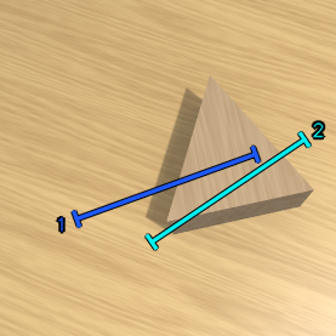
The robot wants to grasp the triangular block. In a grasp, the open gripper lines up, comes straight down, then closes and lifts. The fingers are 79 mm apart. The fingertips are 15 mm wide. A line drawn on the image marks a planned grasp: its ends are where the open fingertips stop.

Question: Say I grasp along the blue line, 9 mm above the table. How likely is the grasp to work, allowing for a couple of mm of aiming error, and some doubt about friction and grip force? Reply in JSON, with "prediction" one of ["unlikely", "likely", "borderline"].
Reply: {"prediction": "unlikely"}
